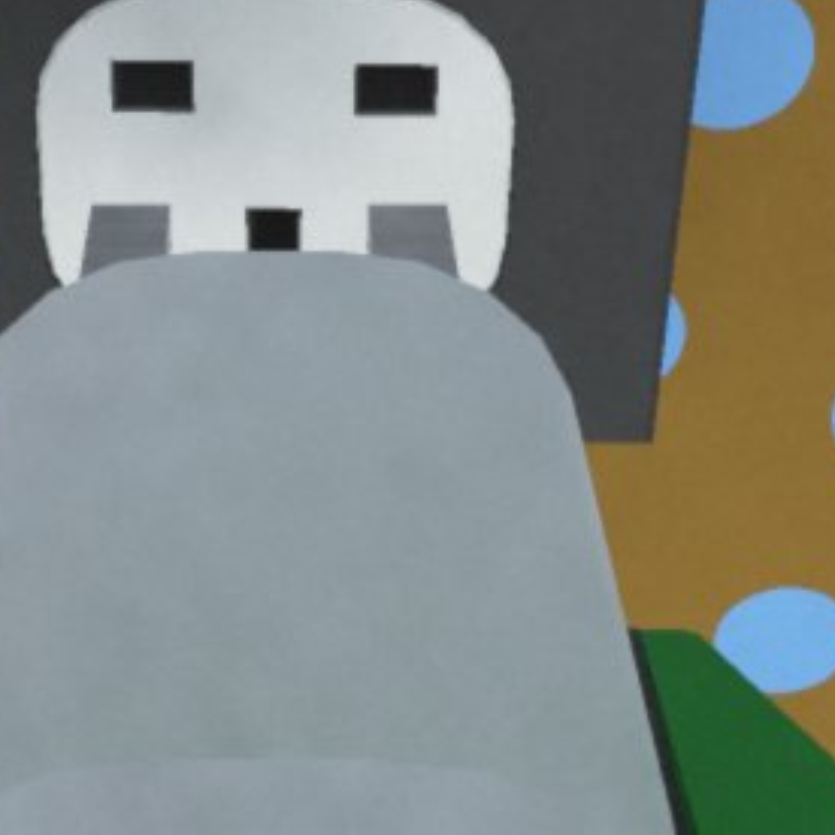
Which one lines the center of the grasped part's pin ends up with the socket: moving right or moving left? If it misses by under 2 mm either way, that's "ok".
ok
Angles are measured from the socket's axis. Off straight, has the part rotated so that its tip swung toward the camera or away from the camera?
Toward the camera
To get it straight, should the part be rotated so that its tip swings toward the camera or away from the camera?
Away from the camera
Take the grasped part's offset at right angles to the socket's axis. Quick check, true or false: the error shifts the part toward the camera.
False
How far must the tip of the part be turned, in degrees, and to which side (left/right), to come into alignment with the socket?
2 degrees, right
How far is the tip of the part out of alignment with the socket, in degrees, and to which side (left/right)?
2 degrees, left
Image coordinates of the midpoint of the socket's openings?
[273, 180]
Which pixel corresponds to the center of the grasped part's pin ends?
[269, 318]
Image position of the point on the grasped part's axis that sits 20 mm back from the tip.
[269, 479]
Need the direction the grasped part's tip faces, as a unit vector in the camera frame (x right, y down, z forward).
[0.00, -0.49, 0.87]
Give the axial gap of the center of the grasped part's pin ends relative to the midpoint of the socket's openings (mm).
20.2 mm
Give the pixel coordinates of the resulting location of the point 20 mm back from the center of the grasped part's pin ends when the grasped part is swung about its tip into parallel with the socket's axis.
[260, 470]
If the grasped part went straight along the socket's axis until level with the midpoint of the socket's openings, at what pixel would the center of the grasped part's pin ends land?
[276, 198]
